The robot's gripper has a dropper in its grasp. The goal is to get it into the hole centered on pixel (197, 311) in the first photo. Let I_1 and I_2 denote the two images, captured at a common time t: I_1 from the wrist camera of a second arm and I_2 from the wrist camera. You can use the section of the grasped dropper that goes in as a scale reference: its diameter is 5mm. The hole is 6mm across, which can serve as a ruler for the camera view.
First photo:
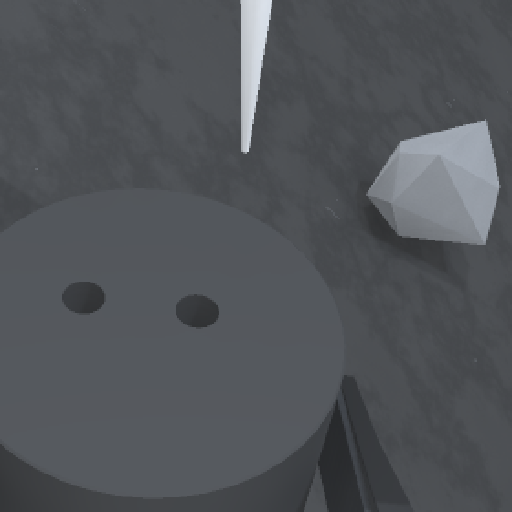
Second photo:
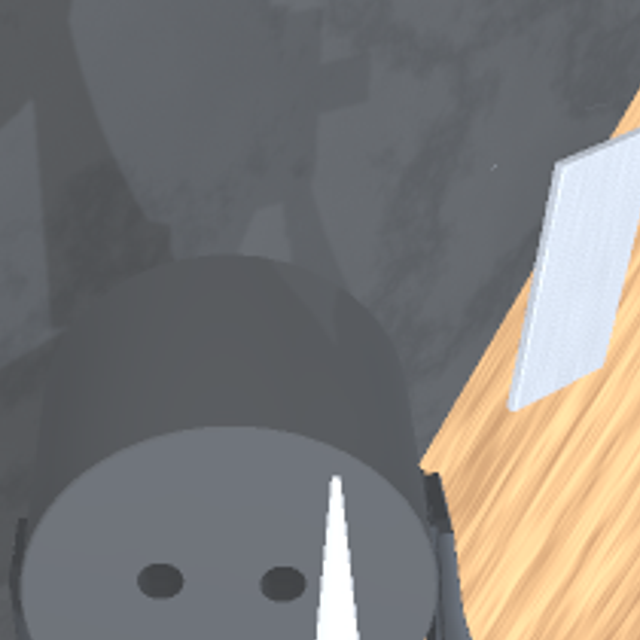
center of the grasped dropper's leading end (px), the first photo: (245, 150)
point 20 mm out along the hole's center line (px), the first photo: (210, 205)
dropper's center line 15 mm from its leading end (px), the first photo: (251, 65)
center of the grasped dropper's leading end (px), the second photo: (336, 479)
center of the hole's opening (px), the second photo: (283, 584)
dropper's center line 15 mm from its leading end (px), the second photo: (336, 561)
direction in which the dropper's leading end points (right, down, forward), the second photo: [0.08, -0.66, 0.75]
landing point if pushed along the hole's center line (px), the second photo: (331, 432)
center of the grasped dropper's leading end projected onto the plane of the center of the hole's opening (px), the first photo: (238, 198)
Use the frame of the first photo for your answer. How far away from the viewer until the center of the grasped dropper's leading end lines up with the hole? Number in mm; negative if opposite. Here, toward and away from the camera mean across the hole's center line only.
-23.6
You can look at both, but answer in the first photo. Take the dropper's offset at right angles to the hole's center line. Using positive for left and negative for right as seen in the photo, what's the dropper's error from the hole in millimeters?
-3.6 mm
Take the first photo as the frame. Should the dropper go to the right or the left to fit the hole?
It should go to the left.
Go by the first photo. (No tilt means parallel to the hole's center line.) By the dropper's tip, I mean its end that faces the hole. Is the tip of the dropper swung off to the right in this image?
Yes.
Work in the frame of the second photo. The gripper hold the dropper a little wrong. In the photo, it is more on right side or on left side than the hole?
Right side
